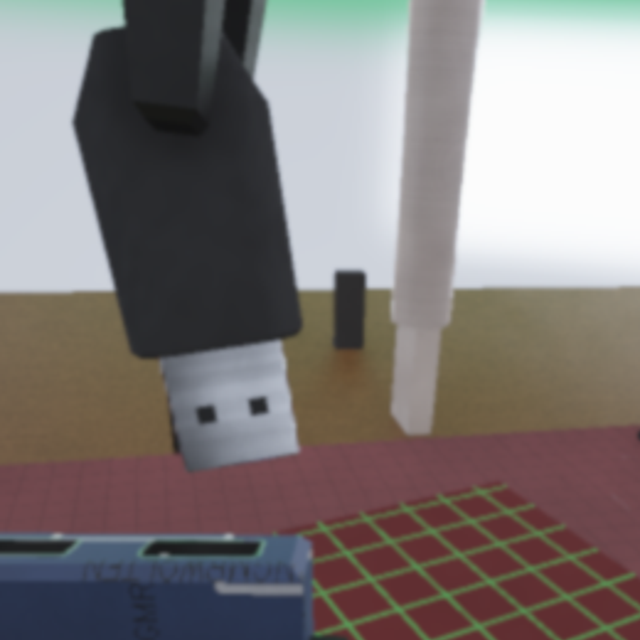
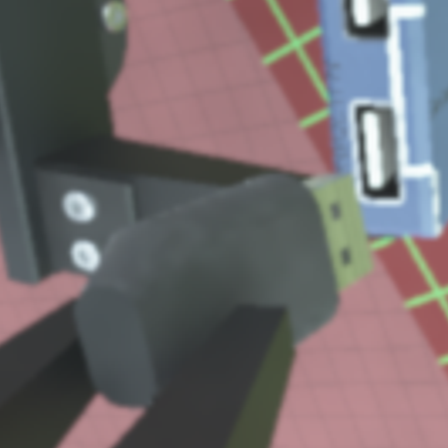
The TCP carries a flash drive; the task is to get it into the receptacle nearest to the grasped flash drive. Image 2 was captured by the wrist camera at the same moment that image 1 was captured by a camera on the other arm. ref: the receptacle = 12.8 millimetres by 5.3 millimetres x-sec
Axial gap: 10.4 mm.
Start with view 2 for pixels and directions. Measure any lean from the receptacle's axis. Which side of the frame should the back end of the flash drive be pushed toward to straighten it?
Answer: Right
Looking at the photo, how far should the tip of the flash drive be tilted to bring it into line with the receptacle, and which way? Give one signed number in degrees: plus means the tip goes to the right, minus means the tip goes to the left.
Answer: -5°
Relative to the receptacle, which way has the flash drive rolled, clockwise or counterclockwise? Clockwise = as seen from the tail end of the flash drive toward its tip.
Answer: Counterclockwise
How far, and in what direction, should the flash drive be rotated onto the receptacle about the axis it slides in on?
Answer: 11 degrees clockwise
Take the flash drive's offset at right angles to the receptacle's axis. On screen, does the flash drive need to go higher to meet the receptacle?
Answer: Yes
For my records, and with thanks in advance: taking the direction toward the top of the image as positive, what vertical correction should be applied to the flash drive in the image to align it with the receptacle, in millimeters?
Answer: +5.0 mm
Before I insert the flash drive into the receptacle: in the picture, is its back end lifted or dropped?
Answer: Lifted
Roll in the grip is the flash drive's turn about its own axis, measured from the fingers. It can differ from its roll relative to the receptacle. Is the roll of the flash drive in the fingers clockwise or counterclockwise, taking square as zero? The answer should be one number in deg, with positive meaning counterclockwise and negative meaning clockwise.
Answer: +10
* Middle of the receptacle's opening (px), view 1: (202, 548)
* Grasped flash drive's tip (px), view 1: (242, 458)
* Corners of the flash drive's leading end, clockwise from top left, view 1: (187, 462), (295, 443), (299, 454), (185, 473)
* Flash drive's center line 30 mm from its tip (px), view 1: (178, 139)
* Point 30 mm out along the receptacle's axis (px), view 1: (181, 261)
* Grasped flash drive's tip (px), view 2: (347, 222)
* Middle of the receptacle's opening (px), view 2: (377, 153)
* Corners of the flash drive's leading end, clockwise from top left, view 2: (319, 174), (353, 170), (375, 269), (340, 272)
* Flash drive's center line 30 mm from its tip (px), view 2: (180, 312)
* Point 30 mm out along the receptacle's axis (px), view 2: (262, 254)
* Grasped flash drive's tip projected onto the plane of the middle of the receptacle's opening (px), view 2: (379, 190)
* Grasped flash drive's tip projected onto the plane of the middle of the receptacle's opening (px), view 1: (247, 549)
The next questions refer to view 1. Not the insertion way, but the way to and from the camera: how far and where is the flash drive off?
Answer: 1.1 mm too close to the camera
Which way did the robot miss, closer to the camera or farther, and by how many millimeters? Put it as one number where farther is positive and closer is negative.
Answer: -1.1 mm
